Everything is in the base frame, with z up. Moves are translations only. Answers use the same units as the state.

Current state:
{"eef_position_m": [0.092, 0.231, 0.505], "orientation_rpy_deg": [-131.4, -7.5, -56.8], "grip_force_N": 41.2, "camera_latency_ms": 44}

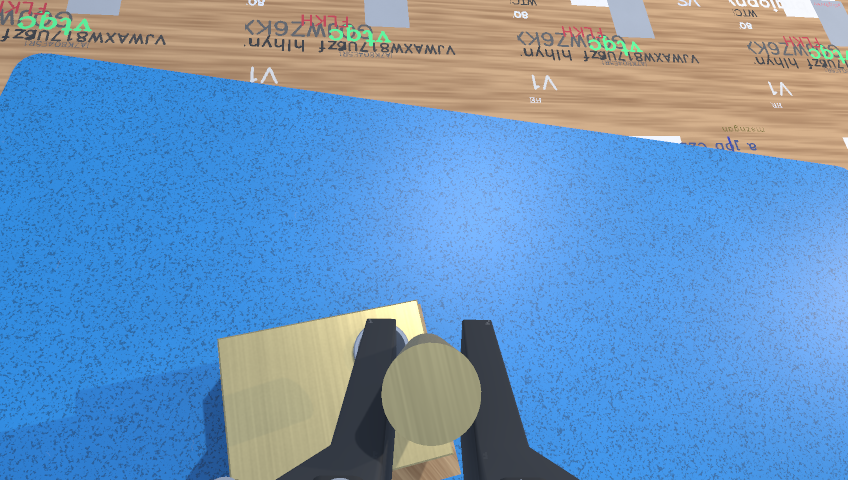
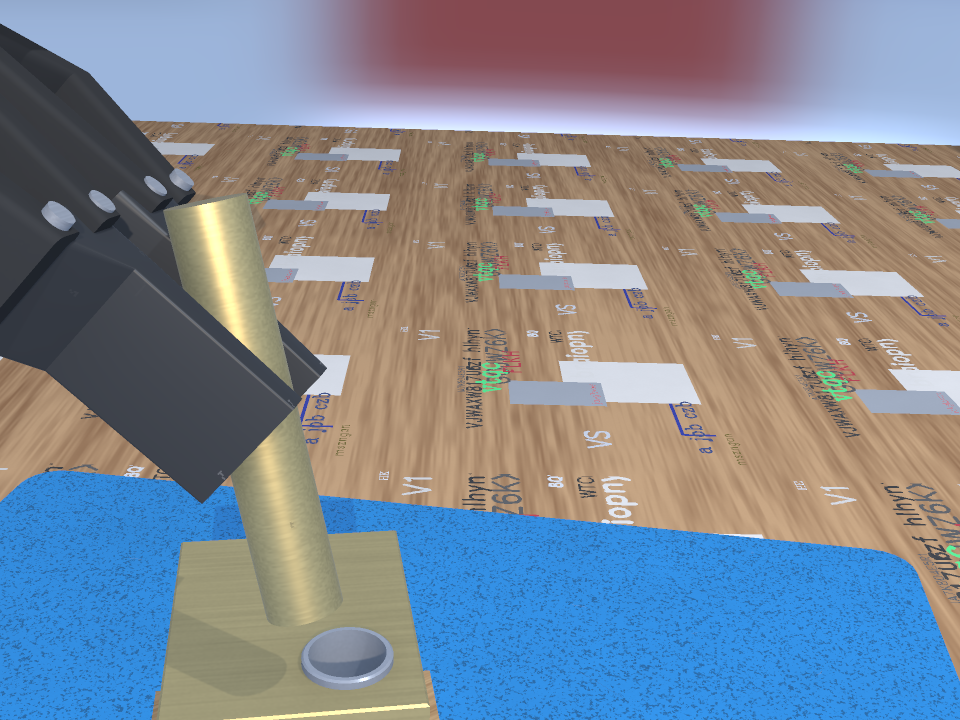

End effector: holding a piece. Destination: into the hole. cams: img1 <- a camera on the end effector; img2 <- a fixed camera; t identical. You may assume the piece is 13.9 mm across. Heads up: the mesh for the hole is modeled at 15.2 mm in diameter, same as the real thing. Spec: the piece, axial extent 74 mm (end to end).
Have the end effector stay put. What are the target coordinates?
[0.092, 0.231, 0.505]
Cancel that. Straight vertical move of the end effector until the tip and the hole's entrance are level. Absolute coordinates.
[0.092, 0.231, 0.487]
